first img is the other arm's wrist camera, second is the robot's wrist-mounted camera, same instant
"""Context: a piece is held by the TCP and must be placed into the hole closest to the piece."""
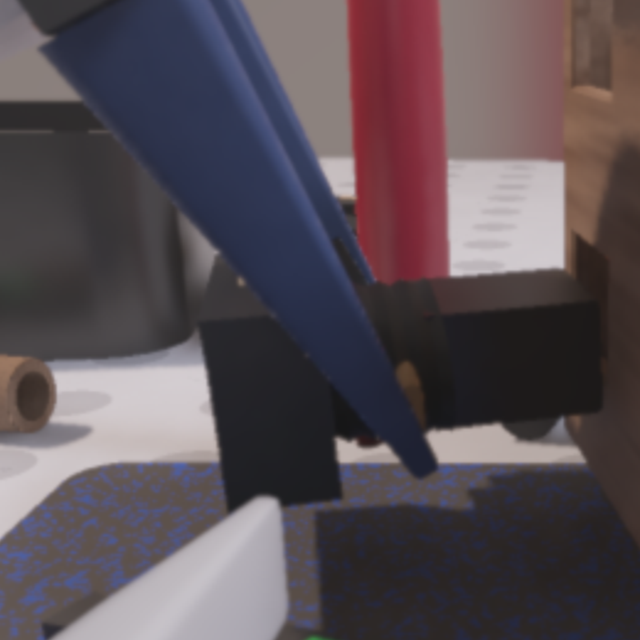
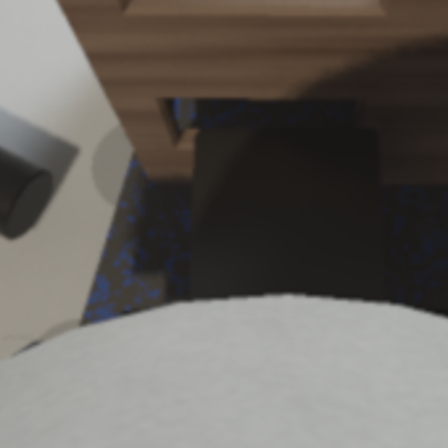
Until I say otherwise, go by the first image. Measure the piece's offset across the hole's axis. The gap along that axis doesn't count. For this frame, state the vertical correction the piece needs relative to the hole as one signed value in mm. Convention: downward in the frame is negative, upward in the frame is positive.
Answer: +6.4 mm
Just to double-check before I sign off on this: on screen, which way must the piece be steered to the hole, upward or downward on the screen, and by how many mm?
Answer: Upward, 6.4 mm
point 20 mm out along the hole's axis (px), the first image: x=490, y=308
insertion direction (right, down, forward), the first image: [0.97, -0.07, 0.23]
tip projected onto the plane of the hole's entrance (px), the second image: x=286, y=137
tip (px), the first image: x=583, y=336
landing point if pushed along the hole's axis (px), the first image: x=592, y=335
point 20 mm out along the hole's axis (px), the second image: x=261, y=237
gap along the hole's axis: 1.8 mm
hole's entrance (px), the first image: x=588, y=304
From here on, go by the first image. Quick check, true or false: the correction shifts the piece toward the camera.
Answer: False
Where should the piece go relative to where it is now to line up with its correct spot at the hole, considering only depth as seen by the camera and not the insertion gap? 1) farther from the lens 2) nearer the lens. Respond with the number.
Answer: 1
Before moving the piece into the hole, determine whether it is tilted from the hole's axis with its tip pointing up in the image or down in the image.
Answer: up
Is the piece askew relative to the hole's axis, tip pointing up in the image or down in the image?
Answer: up
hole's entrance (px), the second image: x=263, y=126
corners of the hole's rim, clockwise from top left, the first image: x=571, y=232, x=607, y=262, x=606, y=382, x=571, y=340
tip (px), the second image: x=286, y=146
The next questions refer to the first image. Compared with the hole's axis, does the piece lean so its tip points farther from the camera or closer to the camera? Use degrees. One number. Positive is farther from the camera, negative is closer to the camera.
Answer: 0
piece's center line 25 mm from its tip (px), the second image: x=287, y=284
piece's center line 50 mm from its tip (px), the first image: x=331, y=361
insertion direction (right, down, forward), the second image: [0.01, -0.94, 0.35]
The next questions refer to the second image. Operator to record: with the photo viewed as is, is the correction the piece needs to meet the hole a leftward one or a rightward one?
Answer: Leftward
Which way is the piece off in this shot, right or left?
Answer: It's off to the right.
